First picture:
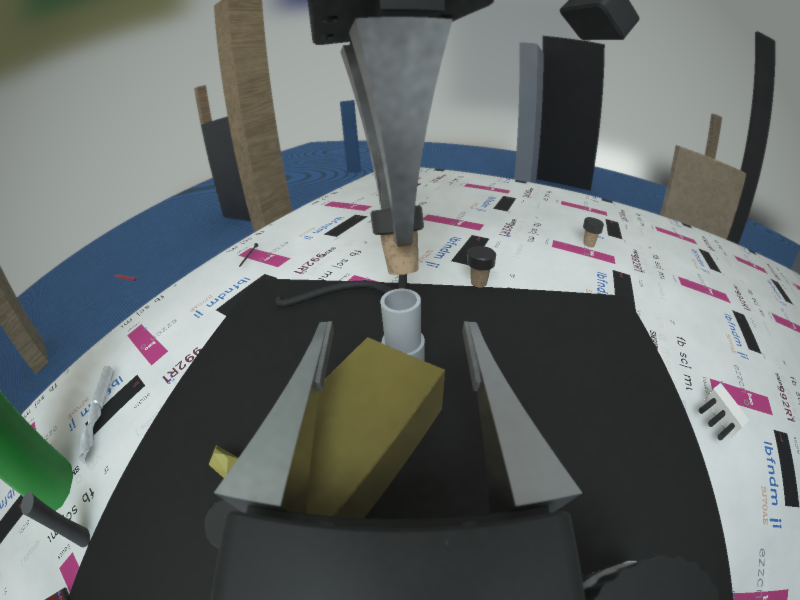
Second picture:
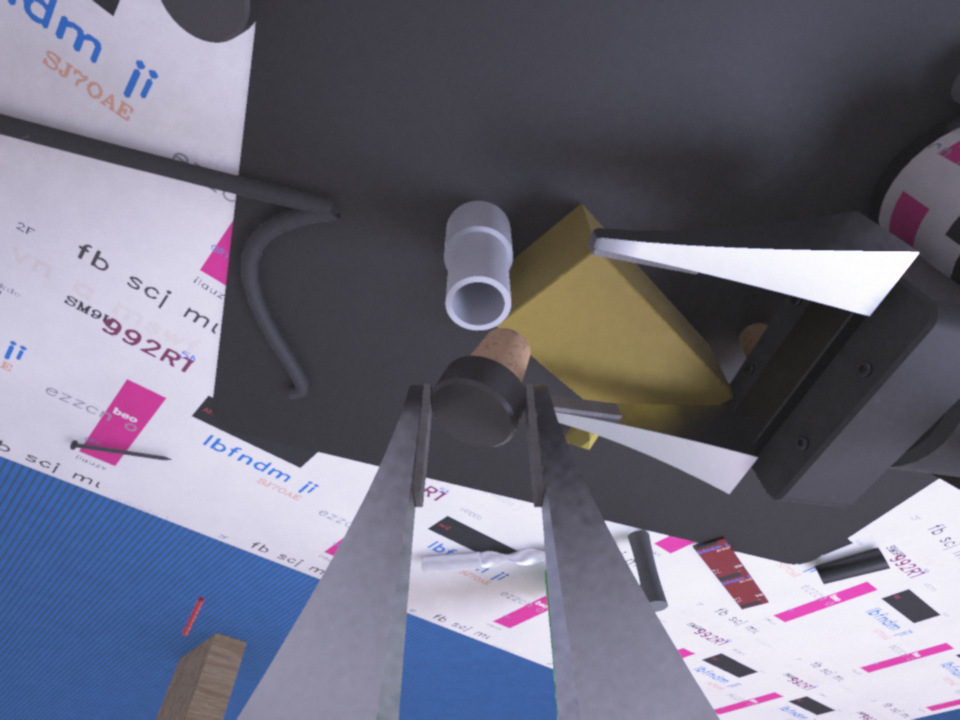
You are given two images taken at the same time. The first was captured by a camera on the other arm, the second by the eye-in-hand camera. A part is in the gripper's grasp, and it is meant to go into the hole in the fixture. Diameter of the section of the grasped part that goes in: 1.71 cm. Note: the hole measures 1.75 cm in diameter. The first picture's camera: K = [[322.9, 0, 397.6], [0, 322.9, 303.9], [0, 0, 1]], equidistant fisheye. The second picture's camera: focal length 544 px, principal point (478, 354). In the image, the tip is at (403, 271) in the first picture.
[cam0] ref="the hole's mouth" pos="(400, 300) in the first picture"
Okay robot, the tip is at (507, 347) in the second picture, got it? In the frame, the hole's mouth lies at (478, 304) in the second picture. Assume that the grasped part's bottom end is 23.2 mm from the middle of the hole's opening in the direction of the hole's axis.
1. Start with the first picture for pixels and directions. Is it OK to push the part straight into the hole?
No. Tilt the part's back end 3.4° to the right and 20.2° toward the viewer, pivoting on its tip. Shift the part 2 mm to the left and 8 mm away from the viewer. Then push it straight in.

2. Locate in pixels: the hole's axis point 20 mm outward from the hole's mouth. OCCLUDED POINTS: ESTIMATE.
(398, 268)

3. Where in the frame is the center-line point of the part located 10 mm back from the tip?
(400, 250)

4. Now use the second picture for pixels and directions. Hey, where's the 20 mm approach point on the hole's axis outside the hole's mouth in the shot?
(478, 342)

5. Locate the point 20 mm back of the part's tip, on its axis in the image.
(484, 391)

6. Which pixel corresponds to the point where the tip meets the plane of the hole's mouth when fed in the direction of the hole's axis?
(504, 302)

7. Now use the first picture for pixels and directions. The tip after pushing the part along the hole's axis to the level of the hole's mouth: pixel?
(405, 309)
